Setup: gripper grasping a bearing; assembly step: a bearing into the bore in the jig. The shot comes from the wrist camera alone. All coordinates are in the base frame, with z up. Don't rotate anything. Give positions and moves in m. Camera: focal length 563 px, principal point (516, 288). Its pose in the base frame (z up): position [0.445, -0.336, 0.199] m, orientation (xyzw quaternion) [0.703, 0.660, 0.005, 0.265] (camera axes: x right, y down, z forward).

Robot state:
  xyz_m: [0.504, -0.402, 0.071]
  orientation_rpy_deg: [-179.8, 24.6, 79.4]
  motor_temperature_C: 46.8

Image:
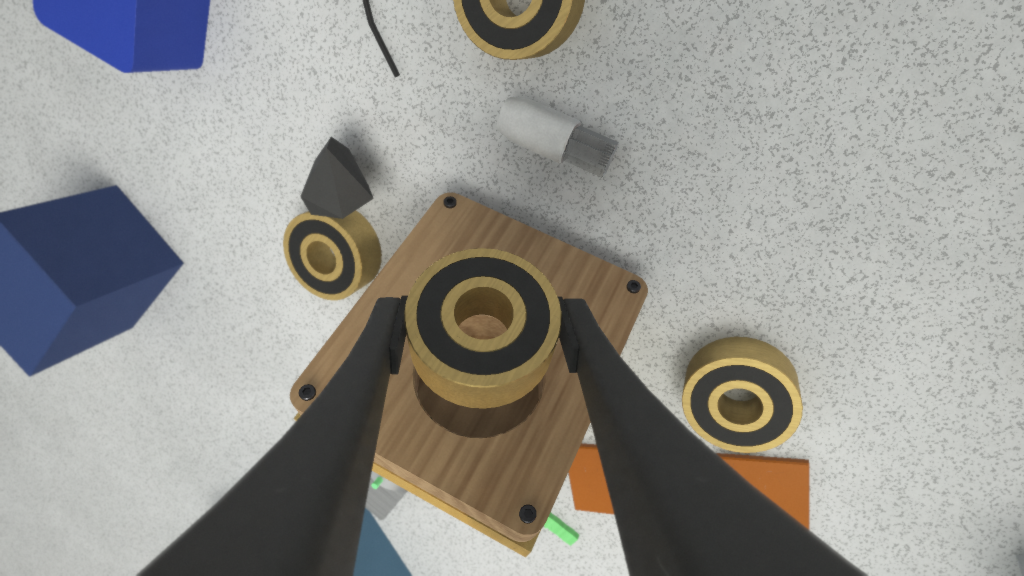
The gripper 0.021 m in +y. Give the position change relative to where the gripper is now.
[0.000, 0.021, 0.000]
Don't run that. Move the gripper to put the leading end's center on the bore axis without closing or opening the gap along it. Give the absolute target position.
[0.504, -0.402, 0.071]
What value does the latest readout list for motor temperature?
46.8 C
